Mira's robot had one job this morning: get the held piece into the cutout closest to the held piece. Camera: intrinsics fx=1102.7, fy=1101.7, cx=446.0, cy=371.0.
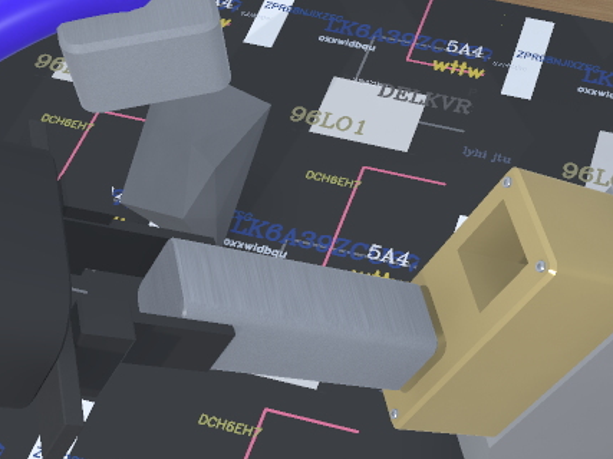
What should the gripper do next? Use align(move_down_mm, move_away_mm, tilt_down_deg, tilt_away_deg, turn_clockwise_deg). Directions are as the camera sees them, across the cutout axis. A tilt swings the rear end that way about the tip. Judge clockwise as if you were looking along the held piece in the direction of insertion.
align(0.2, 0.0, 0, 0, 0)
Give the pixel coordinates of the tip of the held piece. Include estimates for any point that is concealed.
[407, 337]
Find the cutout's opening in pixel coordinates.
[413, 339]
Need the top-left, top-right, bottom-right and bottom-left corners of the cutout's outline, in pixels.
[425, 279], [449, 350], [402, 398], [381, 328]
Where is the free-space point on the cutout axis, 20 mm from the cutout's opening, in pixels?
[372, 332]
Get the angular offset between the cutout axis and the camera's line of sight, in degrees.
54.7
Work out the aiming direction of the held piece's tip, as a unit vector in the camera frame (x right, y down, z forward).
[0.79, 0.11, 0.60]
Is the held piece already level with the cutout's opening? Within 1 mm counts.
no
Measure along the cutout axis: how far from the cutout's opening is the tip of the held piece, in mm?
3 mm
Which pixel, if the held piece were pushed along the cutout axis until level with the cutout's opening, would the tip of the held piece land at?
[414, 338]
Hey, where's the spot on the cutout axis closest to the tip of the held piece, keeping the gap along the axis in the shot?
[407, 338]
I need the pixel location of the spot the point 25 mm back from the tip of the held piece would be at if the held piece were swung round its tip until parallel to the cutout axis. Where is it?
[354, 329]
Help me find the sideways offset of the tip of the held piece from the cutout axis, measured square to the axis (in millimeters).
0
